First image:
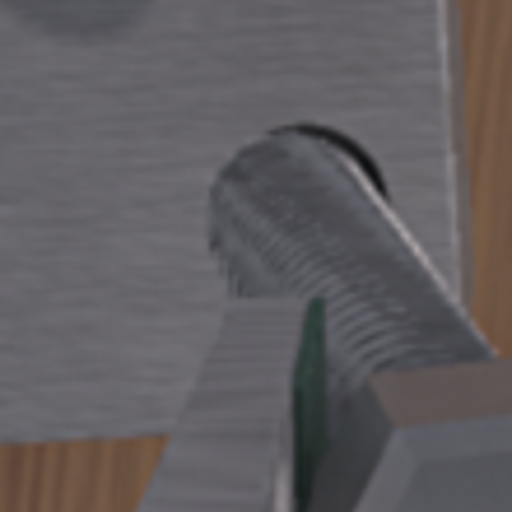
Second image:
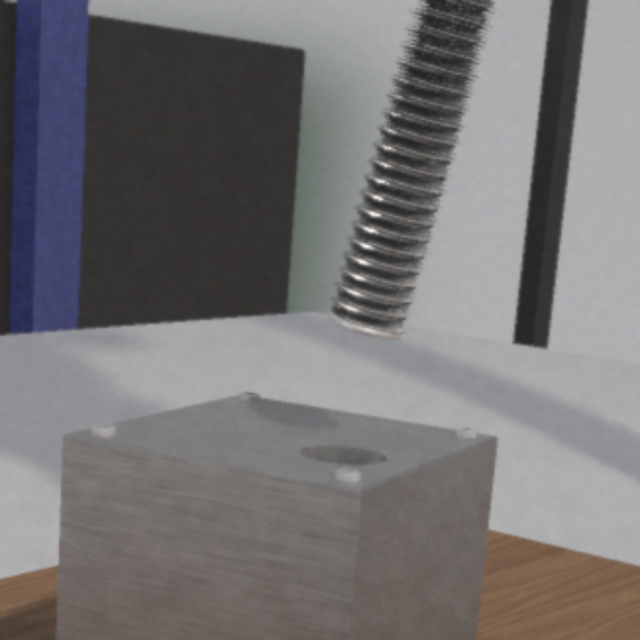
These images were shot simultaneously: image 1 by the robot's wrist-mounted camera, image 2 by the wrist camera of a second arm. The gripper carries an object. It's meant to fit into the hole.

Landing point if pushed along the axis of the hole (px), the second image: (354, 451)
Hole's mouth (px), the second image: (342, 455)
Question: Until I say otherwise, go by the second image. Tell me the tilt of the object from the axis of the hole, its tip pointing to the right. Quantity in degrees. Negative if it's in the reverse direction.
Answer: -10.9
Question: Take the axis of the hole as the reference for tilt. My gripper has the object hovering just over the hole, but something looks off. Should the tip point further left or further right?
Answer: Further right.
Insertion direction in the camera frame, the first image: [0.02, -0.12, 0.99]
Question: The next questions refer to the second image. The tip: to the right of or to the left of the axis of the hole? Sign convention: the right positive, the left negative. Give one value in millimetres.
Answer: 2.2
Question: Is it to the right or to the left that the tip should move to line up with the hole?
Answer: Left
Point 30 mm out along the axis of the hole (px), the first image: (282, 279)
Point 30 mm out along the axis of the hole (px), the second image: (355, 297)
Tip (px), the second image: (364, 326)
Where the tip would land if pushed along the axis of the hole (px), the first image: (303, 158)
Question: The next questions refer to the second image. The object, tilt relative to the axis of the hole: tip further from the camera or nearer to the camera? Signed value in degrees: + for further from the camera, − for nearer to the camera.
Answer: 6.9
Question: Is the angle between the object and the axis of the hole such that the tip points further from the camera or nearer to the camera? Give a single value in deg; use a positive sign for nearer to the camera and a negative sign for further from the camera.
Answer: -6.9
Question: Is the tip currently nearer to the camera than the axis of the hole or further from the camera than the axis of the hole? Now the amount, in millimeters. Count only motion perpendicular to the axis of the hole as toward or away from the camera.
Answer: 4.5 mm further
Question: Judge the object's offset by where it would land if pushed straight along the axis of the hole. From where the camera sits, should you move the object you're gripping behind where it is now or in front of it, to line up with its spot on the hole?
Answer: In front
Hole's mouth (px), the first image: (305, 205)
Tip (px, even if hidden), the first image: (284, 211)
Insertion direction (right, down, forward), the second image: [-0.08, 0.96, 0.27]
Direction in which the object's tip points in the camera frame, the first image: [-0.20, -0.14, 0.97]
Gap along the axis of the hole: 24.3 mm
